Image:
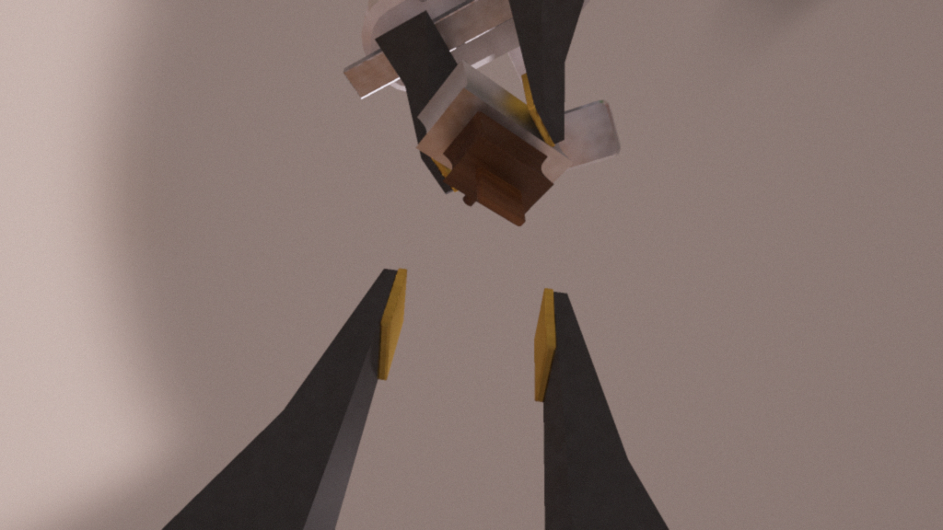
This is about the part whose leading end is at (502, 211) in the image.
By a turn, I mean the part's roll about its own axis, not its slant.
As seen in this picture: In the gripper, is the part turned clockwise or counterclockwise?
Counterclockwise

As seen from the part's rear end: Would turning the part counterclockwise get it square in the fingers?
Yes

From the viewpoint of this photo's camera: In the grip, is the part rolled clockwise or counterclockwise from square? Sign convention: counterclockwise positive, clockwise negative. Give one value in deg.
25

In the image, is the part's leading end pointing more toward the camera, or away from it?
Toward
